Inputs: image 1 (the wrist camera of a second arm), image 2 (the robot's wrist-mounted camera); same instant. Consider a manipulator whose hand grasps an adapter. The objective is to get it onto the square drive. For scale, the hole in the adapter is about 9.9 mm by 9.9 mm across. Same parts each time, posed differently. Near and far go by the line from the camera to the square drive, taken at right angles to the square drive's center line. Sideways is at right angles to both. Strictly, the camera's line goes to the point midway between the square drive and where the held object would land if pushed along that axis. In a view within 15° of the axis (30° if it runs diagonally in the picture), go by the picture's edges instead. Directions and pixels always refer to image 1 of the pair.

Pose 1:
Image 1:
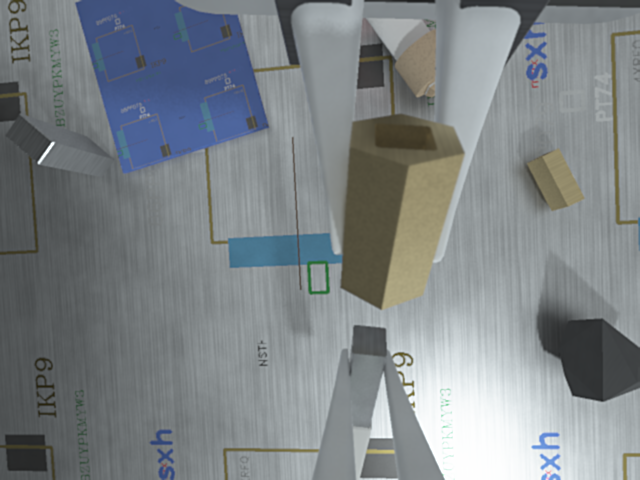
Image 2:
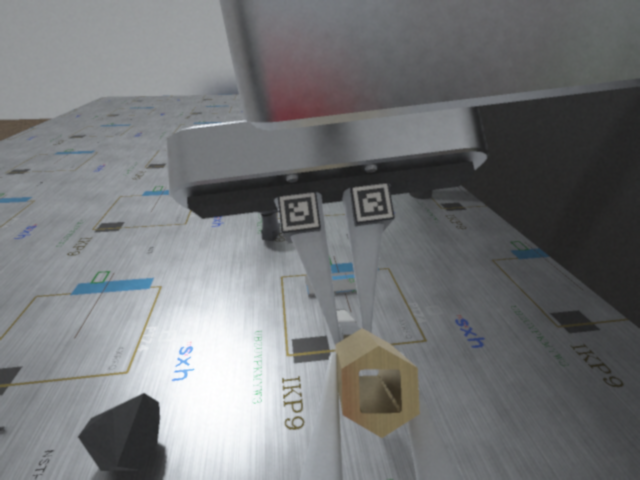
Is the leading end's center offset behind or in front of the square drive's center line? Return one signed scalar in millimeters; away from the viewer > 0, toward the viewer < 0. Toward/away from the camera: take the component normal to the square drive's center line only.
0.0
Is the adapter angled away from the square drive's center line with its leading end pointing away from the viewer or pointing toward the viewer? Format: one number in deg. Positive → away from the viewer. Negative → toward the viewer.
0

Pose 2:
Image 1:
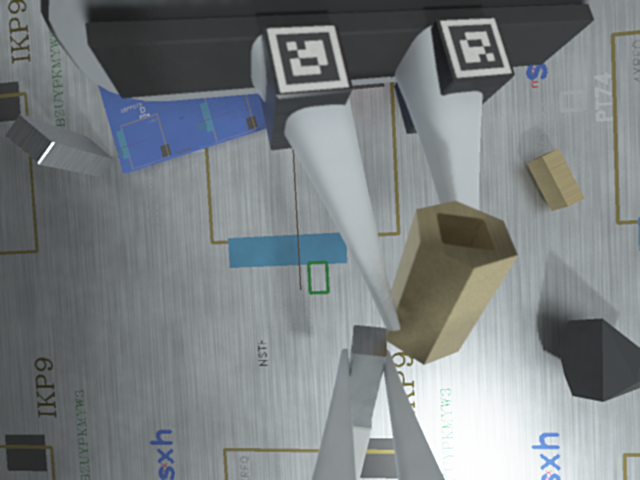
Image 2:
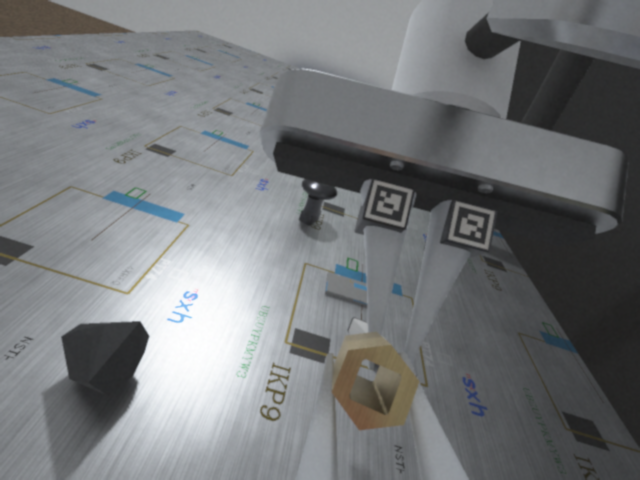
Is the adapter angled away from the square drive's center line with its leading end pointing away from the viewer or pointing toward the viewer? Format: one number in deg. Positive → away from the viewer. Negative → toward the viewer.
0

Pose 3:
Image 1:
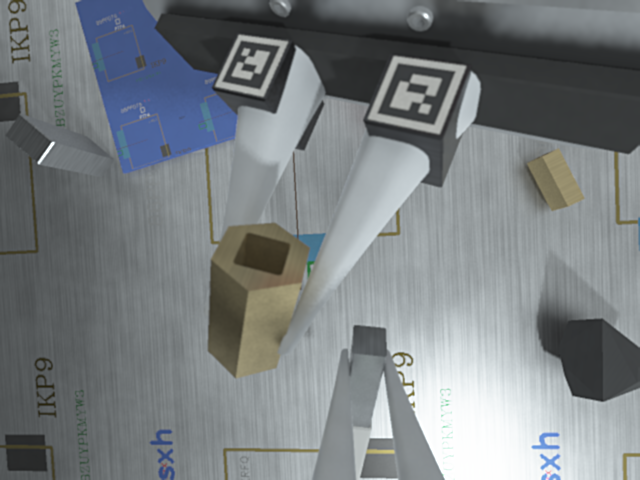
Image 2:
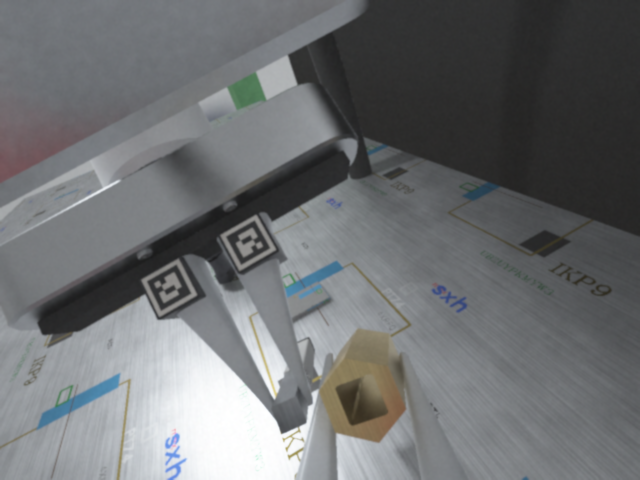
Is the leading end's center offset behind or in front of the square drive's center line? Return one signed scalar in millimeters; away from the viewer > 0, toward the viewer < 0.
-1.9
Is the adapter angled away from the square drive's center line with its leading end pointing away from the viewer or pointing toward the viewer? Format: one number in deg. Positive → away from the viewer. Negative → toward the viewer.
+2
